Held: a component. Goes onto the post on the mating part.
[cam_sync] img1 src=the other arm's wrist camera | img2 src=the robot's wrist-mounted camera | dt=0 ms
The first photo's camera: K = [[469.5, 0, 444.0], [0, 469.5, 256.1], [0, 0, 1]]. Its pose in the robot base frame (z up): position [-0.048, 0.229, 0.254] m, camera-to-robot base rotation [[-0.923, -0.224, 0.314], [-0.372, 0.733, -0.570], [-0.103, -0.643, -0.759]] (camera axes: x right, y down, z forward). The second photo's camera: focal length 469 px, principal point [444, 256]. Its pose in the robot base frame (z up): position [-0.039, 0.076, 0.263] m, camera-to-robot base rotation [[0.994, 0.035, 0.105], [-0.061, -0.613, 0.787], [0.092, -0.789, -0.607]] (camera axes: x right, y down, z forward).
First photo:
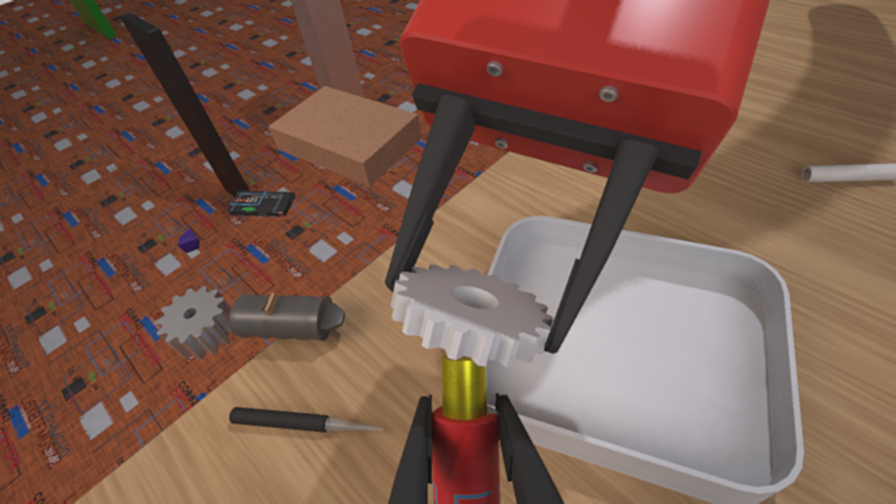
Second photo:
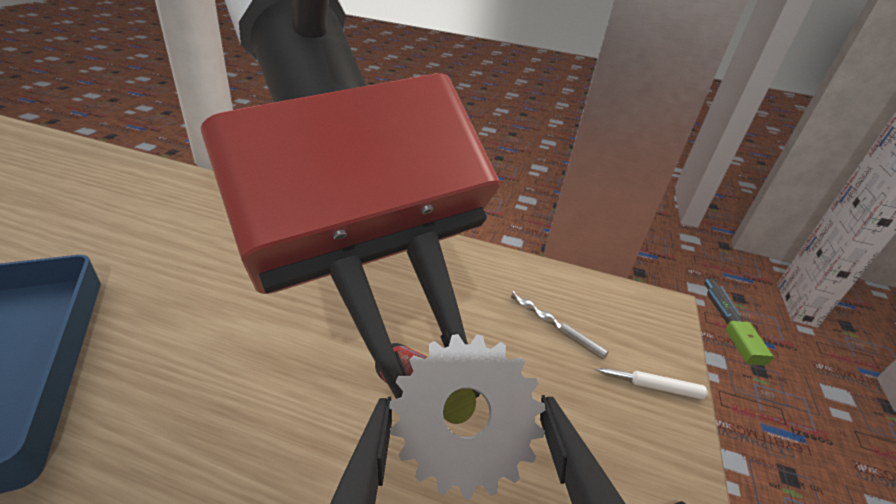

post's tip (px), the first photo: [463, 356]
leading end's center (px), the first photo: [468, 320]
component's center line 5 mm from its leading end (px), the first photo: [472, 305]
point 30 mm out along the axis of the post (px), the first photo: [461, 254]
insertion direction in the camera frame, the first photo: [0.02, 1.00, 0.00]
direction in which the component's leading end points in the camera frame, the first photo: [-0.22, 0.92, 0.33]
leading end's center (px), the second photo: [466, 412]
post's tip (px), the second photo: [458, 403]
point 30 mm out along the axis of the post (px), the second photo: [498, 429]
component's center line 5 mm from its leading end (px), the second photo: [466, 412]
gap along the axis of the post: 10.6 mm
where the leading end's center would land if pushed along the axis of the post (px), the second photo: [453, 404]
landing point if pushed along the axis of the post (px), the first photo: [468, 356]
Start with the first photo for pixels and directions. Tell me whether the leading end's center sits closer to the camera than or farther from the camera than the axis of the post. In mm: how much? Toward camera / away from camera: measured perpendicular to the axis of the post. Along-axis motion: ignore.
closer, 0.4 mm
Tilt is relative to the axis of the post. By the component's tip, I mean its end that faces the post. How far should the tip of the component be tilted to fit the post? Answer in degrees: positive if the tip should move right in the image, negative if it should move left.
+15°
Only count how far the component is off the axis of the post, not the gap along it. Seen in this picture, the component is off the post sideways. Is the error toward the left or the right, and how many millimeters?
Toward the right, 1.5 mm
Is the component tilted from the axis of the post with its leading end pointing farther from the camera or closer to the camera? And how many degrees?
farther, 19 deg
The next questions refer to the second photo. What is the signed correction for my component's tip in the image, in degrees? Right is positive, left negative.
-19°
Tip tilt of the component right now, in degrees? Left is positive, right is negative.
-19°
